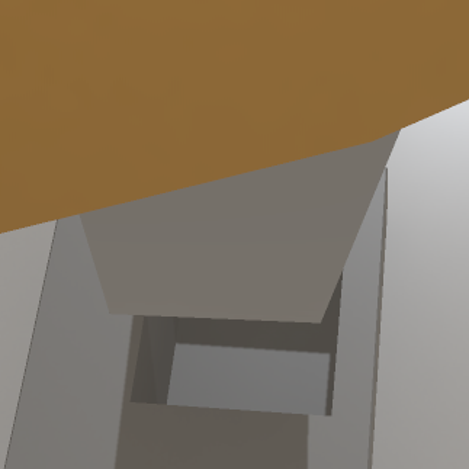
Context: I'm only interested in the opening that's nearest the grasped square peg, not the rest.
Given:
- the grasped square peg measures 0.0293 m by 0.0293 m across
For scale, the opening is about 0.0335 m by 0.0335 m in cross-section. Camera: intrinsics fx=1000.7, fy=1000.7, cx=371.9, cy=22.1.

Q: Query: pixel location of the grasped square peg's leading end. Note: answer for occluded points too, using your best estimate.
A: [224, 220]
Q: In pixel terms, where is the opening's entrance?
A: [243, 305]
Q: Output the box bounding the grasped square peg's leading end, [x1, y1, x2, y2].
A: [120, 131, 318, 316]
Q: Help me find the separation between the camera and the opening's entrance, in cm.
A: 18.1 cm
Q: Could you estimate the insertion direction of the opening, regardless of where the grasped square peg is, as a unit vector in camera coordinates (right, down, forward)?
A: [0.01, 0.45, 0.89]
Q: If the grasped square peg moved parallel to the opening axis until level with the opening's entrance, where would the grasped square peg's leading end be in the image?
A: [248, 267]
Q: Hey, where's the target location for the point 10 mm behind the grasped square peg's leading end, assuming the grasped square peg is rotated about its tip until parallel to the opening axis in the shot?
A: [214, 201]
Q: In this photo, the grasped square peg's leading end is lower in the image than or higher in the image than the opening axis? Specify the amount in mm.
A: 6.6 mm higher
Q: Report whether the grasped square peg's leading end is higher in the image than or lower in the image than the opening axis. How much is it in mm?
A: 6.6 mm higher
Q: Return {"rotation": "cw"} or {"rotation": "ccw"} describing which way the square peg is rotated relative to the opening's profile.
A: {"rotation": "ccw"}
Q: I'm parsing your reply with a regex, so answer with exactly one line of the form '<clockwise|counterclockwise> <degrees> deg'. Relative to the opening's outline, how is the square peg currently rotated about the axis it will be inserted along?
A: counterclockwise 3.1 deg
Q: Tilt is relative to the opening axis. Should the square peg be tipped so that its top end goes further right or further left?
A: left
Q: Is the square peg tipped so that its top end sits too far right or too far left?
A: right
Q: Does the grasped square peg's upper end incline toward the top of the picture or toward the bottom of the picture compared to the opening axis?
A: up
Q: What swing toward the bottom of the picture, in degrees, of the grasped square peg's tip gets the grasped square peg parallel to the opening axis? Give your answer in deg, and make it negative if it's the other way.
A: -3.5
